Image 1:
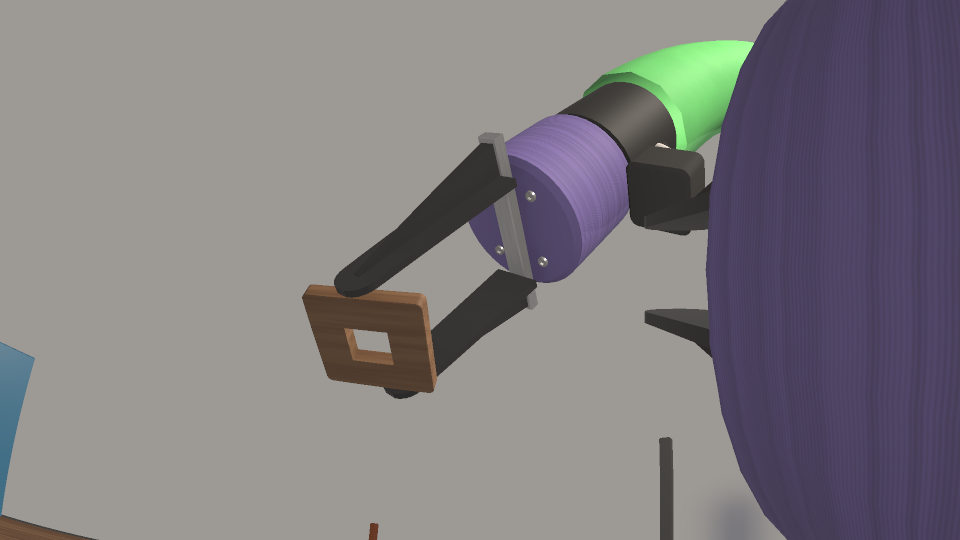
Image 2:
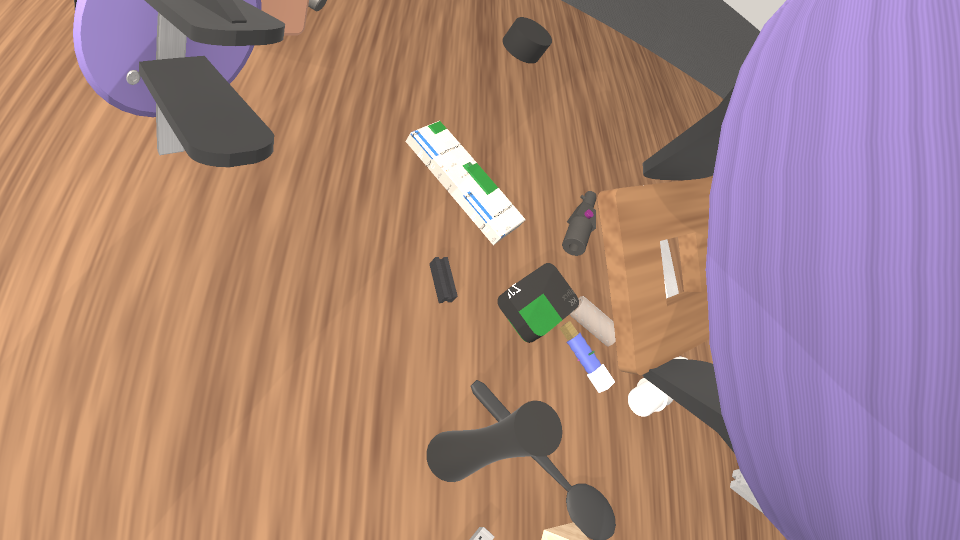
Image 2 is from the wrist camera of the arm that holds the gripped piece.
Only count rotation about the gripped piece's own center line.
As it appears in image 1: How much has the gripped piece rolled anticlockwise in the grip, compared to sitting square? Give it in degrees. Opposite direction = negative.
-11
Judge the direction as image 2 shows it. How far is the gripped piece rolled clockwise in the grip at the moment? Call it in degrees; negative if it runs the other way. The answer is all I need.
-11
